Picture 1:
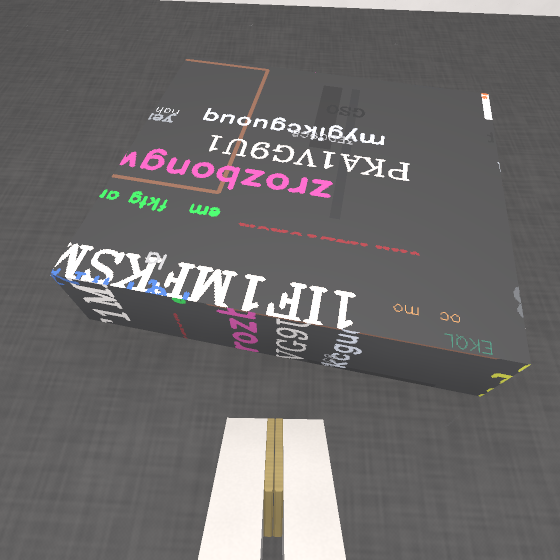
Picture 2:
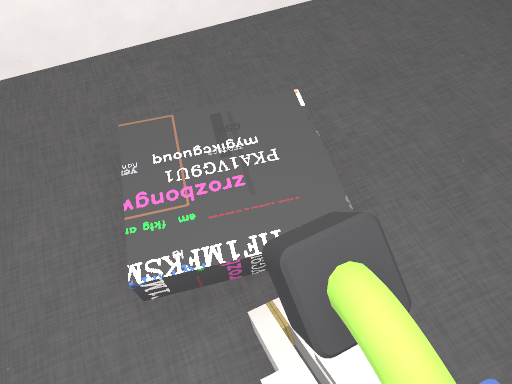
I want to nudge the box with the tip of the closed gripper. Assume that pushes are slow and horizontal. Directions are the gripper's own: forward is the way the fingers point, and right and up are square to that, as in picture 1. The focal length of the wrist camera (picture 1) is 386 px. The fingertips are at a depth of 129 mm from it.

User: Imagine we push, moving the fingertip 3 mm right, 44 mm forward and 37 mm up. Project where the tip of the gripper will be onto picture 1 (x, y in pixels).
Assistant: [285, 291]

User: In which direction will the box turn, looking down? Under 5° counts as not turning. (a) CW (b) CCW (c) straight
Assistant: c
